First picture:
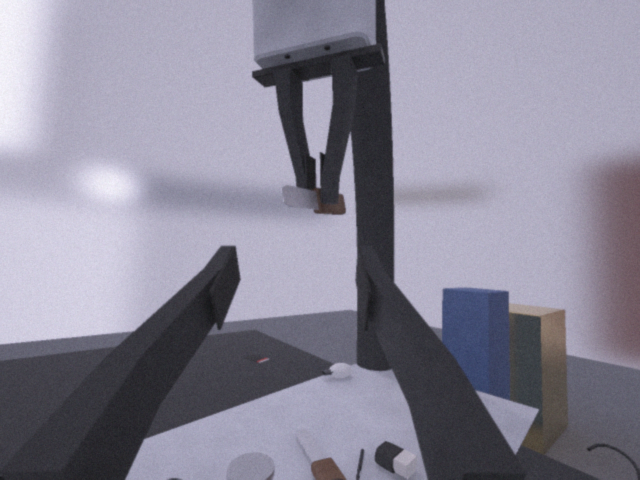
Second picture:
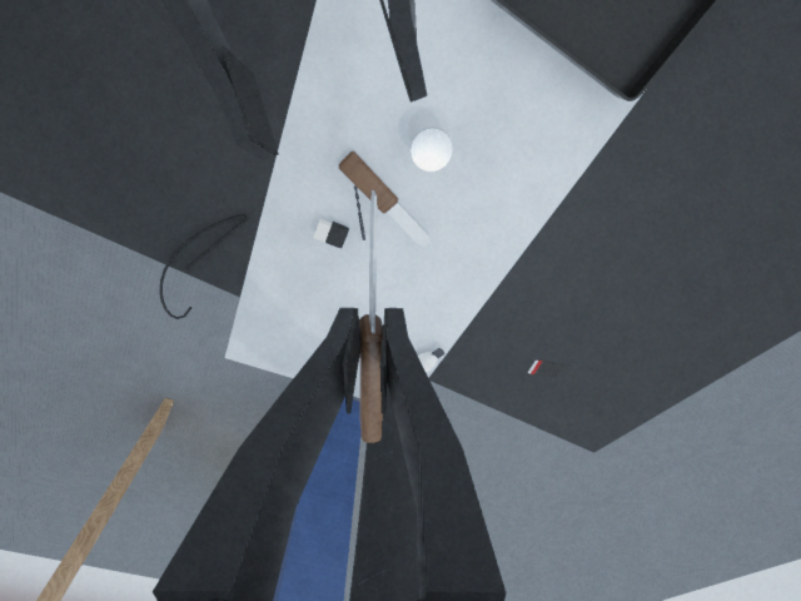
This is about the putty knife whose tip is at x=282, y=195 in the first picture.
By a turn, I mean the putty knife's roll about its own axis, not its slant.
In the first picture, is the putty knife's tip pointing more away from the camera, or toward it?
Toward
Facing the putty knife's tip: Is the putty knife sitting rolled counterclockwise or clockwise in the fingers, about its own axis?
Counterclockwise
